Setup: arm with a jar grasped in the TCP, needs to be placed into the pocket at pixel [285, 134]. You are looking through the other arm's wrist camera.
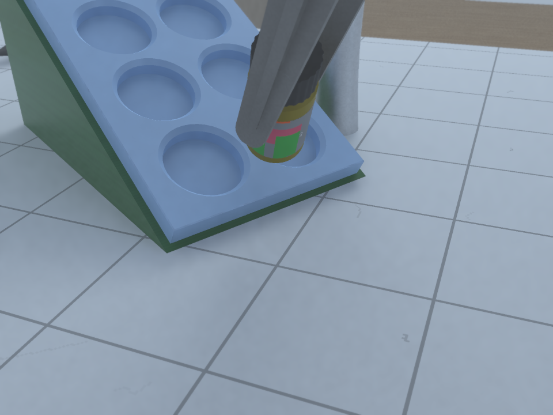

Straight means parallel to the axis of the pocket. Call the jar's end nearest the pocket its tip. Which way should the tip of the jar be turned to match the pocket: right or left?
Left

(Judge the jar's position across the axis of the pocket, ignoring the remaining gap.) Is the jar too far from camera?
No

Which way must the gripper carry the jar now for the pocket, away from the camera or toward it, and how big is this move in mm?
Away from the camera, 22.5 mm.

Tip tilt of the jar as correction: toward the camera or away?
As correction, the tip should be tilted 20° toward the camera.

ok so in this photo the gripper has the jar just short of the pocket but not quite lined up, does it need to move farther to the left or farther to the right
farther to the right

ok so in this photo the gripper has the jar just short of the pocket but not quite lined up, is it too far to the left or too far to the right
too far to the left
